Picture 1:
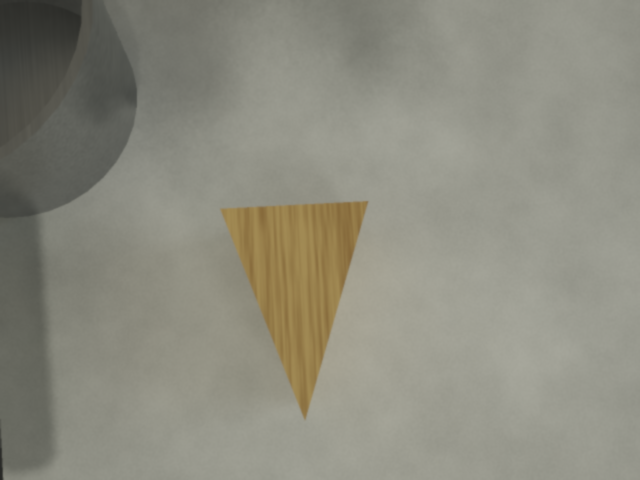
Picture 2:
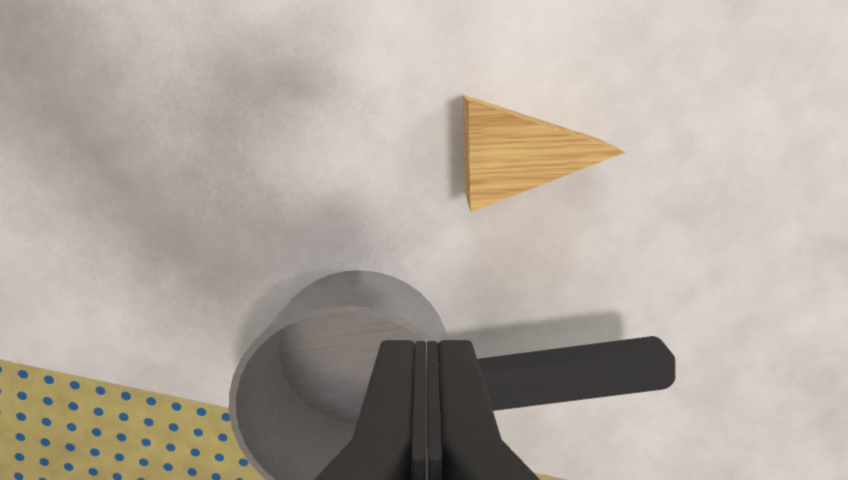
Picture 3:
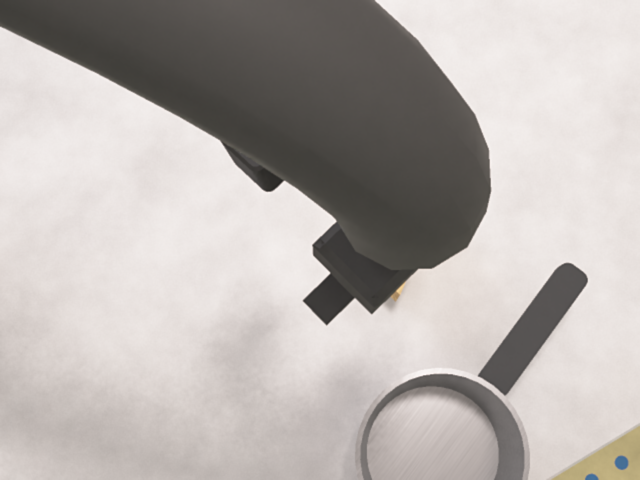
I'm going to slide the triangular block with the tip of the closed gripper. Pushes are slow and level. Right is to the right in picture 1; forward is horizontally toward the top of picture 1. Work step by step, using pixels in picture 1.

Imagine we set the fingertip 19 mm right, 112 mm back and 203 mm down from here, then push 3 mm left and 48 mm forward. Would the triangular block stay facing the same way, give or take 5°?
Center of mass: [299, 279]
Path: [308, 467] to [301, 337]
Looking along the push, its line passes 1 mm left of the center of mass.
That leaves almost no lever to turn it.
Answer: Yes
